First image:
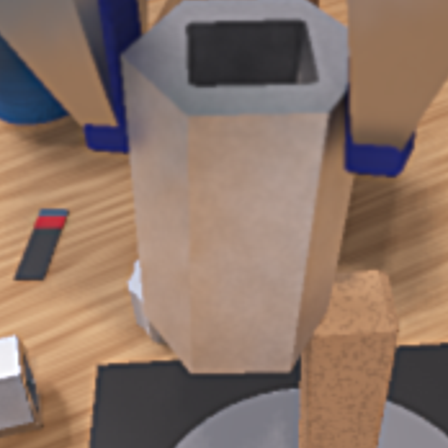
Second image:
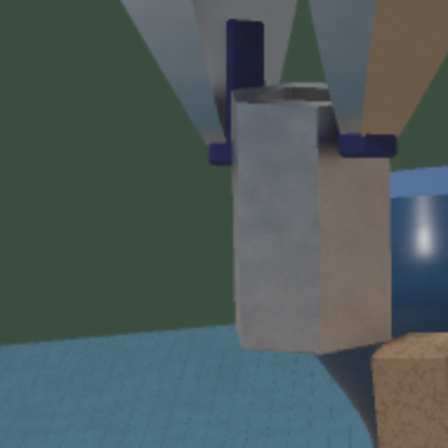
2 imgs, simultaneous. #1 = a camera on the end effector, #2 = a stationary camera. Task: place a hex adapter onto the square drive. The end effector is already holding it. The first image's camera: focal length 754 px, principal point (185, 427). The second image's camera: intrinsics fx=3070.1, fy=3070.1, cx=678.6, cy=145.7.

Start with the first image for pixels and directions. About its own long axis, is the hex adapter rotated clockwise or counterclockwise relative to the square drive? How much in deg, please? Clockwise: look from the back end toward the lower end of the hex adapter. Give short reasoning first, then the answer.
Across its lower end, its midline runs from (149, 314) to (322, 310)
Matched to the square drive, that would run from (149, 313) to (322, 312)
So it's rolled about 1° counterclockwise
Answer: 1 deg counterclockwise

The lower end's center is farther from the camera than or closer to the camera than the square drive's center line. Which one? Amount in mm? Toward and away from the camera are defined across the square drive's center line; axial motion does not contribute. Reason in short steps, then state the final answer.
The first image: lower end at (235, 312), square drive at (350, 293)
The second image: lower end at (313, 336), square drive at (422, 338)
Let g be the gap along the axis, d the offset away from the first image's camera, and s the offset to the right in the first image
s ≈ -16.6 mm
In the first image it looks -3.7 mm out along the axis: 0.72 g + 0.69 d + 0.07 s = -3.7
In the second image it looks 2.0 mm out along the axis: 0.98 g + 0.16 d - 0.09 s = 2.0
Solving: g = 1.3 mm, d = -5.1 mm
Answer: 5.1 mm closer

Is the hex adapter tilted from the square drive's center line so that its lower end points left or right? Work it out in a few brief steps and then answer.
Lower end at (235, 312)
30 mm back along its center line: (245, 124)
If it were straight, that would be at (223, 124)
The difference has a component of 22.5 px right
At about 8.85 px/mm, that's 22.5 / 8.85 = 2.5 mm
Its back end leans asin(2.5 / 30) = 5° that way, so its lower end points left
Answer: left

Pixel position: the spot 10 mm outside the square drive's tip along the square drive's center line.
(356, 240)

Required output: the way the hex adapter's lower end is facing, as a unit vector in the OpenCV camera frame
[0.02, 0.59, 0.81]

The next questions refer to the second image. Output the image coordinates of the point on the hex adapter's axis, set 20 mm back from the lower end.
(311, 210)

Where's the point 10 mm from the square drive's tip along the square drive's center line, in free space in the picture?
(416, 275)

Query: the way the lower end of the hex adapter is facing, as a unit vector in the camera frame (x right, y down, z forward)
[0.00, 0.99, 0.16]

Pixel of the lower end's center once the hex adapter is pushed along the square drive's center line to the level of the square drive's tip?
(314, 344)

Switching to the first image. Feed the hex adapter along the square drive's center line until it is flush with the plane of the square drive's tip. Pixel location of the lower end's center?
(236, 318)

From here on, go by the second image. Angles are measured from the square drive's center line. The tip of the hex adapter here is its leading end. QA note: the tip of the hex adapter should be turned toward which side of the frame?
Right

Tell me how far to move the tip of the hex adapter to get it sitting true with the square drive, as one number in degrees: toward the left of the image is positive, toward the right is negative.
-4°
